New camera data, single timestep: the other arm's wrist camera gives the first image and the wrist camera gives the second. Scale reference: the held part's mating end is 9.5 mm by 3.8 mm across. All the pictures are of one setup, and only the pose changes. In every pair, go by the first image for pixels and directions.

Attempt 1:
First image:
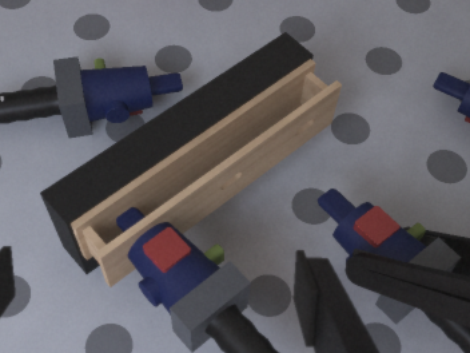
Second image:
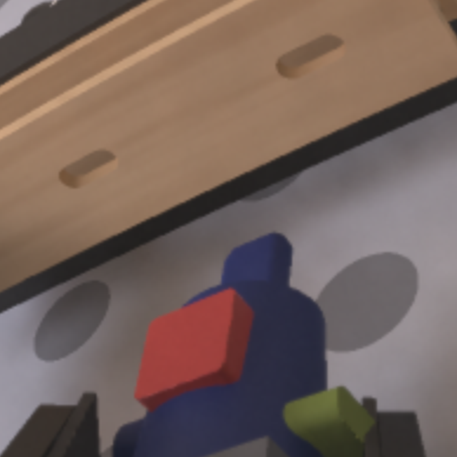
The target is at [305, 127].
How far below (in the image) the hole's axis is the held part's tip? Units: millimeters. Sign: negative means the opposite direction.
14
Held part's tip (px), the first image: [325, 194]
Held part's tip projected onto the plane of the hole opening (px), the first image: [281, 154]
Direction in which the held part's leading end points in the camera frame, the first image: [-0.64, -0.67, 0.37]
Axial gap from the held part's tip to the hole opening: 24 mm

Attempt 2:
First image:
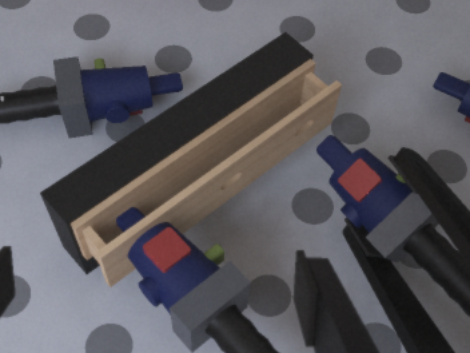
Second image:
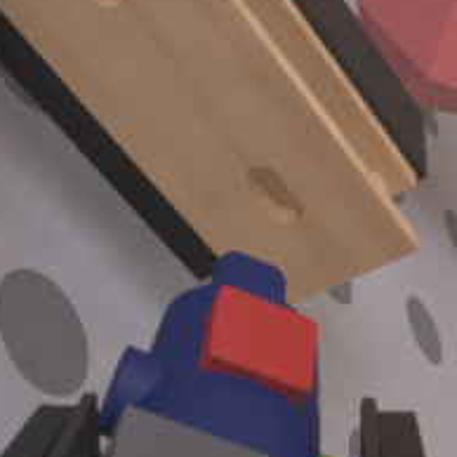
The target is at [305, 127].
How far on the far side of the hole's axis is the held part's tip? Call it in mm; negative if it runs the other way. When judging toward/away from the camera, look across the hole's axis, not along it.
6
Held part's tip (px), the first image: [323, 142]
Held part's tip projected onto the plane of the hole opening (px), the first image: [310, 130]
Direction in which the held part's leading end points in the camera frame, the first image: [-0.59, -0.70, 0.39]
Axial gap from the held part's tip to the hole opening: 8 mm

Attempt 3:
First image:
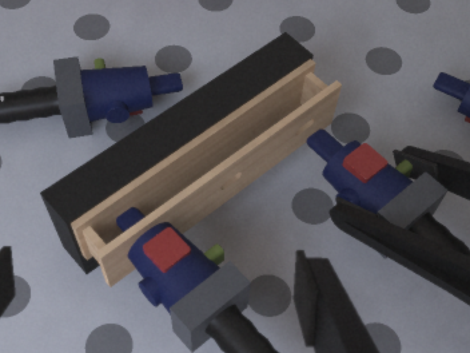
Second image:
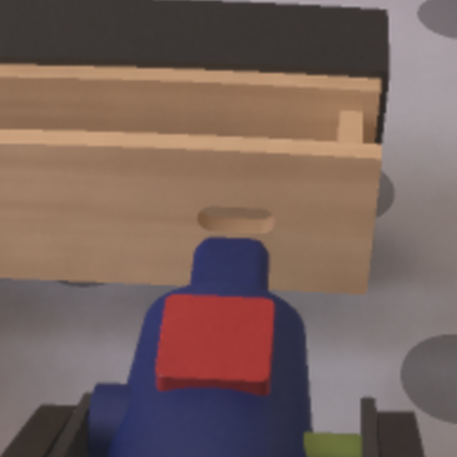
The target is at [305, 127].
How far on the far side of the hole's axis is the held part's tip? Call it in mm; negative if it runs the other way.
0
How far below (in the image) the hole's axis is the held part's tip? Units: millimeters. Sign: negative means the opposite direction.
0
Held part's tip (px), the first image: [313, 135]
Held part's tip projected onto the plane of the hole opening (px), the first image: [304, 127]
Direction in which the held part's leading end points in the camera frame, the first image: [-0.66, -0.67, 0.34]
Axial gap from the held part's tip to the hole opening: 5 mm

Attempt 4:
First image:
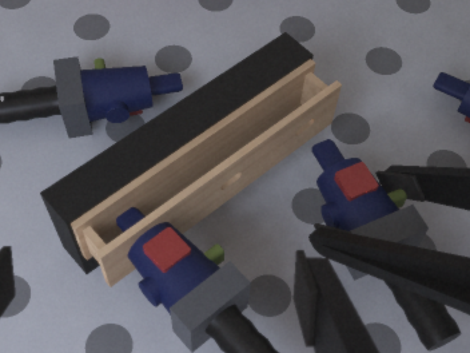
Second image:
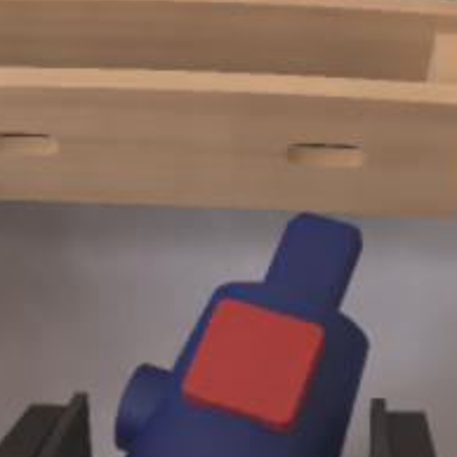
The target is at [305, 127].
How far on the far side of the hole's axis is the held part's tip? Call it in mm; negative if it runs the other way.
2
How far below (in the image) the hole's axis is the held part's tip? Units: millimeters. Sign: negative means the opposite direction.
1
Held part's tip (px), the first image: [321, 143]
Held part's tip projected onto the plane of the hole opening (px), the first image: [305, 130]
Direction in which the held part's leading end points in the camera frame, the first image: [-0.41, -0.81, 0.42]
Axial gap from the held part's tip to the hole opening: 9 mm

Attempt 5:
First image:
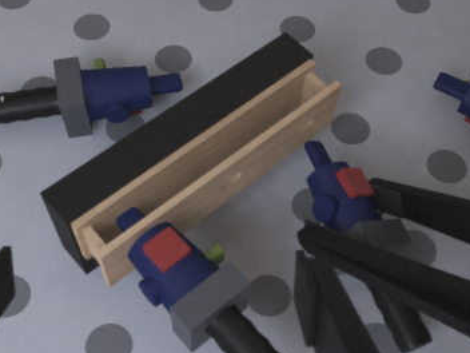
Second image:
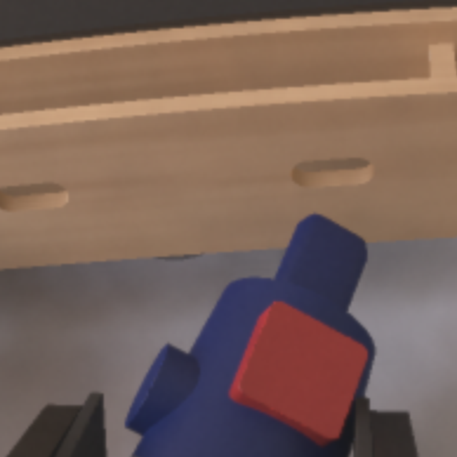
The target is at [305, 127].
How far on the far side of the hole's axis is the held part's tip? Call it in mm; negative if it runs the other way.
4
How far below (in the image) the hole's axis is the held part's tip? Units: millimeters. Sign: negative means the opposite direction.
3
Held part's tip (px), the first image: [312, 143]
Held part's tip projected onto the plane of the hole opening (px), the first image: [303, 135]
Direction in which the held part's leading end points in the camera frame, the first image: [-0.38, -0.86, 0.34]
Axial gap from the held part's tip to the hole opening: 5 mm

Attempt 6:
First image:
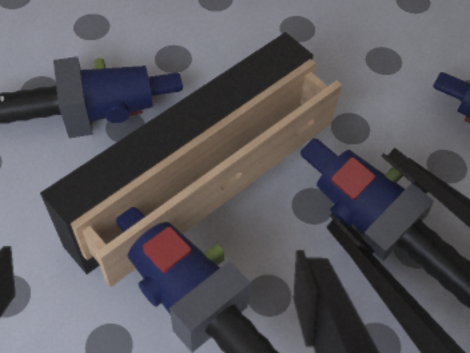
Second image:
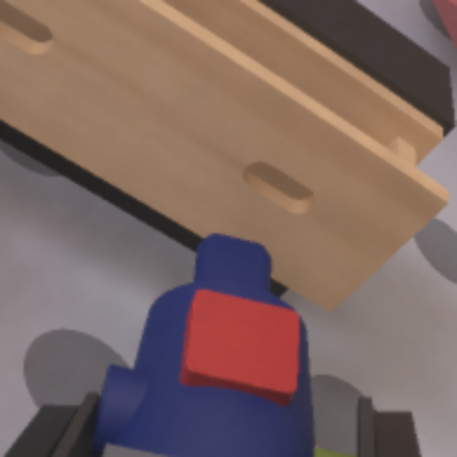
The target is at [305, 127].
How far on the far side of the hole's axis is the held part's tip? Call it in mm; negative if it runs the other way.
8
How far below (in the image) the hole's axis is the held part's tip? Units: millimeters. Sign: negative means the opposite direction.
5
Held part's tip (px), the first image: [307, 145]
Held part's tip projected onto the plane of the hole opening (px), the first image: [302, 141]
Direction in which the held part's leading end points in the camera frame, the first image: [-0.69, -0.66, 0.28]
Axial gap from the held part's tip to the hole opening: 3 mm
